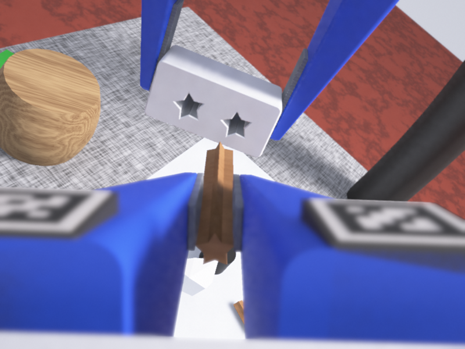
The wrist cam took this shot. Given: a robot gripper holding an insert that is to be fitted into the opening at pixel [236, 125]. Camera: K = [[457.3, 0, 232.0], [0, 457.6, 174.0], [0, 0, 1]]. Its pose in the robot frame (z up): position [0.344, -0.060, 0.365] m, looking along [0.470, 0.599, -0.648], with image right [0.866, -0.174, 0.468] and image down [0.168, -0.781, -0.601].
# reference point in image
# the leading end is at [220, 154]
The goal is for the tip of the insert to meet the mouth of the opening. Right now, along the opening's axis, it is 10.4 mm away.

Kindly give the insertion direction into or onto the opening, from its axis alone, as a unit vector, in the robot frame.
[0.41, 0.89, -0.21]
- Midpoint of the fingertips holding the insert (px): [217, 190]
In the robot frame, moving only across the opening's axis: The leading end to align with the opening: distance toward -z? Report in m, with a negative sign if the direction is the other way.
-0.0100
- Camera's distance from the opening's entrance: 19.7 cm
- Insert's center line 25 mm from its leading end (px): [218, 180]
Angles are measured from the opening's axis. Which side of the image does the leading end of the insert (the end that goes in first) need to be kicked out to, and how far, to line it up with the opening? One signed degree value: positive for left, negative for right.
-5°
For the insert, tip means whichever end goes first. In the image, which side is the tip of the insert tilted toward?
Left
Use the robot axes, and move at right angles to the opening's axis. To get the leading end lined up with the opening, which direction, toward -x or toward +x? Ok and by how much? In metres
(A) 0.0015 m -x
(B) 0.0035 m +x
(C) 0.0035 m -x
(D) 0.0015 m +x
D
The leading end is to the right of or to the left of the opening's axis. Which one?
Left
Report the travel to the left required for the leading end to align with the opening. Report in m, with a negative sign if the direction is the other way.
-0.0038
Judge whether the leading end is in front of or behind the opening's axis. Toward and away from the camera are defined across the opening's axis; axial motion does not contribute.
Behind
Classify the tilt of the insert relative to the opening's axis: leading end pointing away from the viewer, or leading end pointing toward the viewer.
Away
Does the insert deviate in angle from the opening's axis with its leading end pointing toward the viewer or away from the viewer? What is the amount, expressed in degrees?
6° away
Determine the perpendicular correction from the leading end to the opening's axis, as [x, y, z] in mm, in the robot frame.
[1.5, 1.6, 10.0]
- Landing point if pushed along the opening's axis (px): [222, 143]
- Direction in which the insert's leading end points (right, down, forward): [0.00, -0.43, 0.90]
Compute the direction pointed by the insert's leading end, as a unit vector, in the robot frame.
[0.35, 0.88, -0.33]
